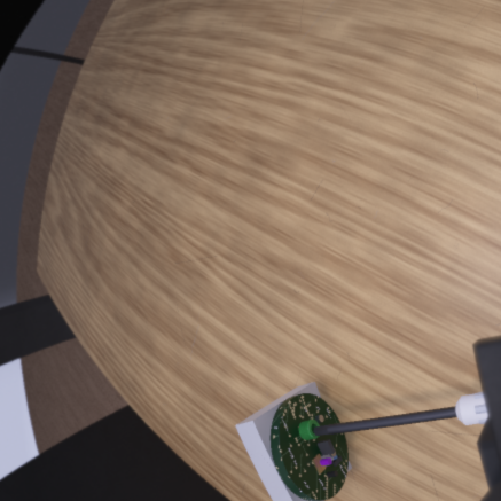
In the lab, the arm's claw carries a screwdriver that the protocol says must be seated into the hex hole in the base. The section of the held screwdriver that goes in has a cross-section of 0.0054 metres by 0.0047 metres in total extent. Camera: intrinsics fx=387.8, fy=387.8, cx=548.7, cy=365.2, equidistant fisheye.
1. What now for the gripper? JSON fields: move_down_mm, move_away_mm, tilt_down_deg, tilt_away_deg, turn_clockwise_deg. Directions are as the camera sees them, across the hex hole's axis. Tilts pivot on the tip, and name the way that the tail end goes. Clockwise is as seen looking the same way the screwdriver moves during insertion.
{"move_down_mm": -1.5, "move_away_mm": 0.0, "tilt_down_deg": -4, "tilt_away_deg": -3, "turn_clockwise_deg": 6}
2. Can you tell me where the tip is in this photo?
(316, 431)
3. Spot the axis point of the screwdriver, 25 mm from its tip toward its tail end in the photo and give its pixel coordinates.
(352, 426)
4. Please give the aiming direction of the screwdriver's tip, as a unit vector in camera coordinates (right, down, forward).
[-0.99, 0.16, 0.04]
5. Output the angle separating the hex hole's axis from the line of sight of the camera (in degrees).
49
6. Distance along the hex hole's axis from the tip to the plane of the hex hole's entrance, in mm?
1 mm
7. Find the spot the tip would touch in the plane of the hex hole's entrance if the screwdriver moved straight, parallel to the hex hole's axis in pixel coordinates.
(315, 431)
